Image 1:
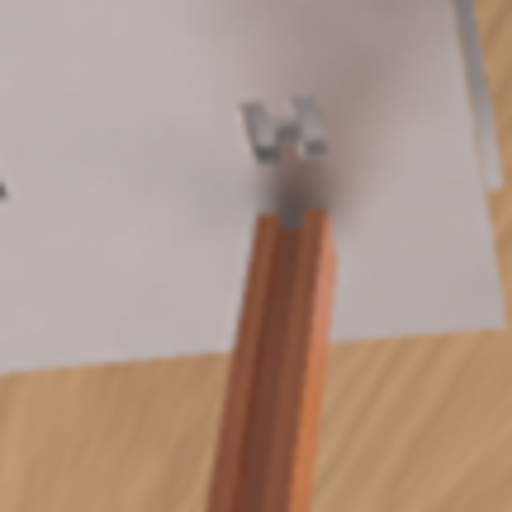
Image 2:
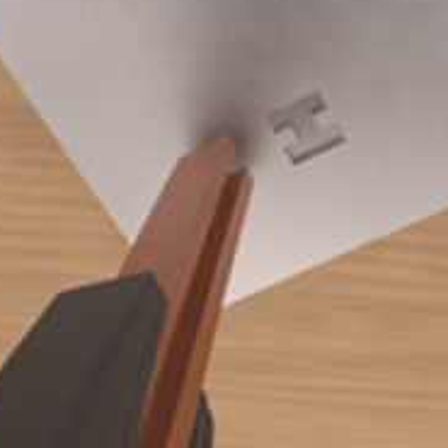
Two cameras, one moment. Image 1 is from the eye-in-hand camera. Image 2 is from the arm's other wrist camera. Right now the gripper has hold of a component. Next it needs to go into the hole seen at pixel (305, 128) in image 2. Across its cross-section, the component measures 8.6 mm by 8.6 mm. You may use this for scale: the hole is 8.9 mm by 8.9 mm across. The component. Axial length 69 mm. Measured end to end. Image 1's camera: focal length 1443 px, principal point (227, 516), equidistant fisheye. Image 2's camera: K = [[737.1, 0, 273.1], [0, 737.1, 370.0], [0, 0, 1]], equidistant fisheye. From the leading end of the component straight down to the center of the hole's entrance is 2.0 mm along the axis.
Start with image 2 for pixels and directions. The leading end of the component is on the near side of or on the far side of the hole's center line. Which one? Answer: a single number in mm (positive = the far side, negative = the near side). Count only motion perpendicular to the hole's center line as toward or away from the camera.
+9.0

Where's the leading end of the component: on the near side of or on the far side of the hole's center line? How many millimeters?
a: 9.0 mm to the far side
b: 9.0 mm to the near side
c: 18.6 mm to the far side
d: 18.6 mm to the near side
a

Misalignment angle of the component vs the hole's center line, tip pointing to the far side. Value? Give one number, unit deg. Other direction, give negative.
0

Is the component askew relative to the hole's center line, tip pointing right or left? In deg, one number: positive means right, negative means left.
0

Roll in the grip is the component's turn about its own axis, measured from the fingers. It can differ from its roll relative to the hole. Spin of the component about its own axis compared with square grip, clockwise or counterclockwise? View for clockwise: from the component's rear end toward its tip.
counterclockwise

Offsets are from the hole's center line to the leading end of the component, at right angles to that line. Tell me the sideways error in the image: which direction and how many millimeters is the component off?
Left, 11.5 mm

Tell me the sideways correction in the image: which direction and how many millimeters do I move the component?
Right, 11.5 mm
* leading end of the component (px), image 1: (298, 234)
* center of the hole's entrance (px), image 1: (283, 130)
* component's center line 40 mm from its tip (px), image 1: (262, 486)
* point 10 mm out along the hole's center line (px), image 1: (274, 182)
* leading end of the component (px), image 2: (217, 167)
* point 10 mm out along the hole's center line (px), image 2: (303, 150)
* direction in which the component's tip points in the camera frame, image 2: [0.08, -0.60, 0.80]
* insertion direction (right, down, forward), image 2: [0.07, -0.60, 0.80]
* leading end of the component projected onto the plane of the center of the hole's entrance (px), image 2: (219, 163)
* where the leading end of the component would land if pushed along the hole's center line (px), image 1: (299, 224)
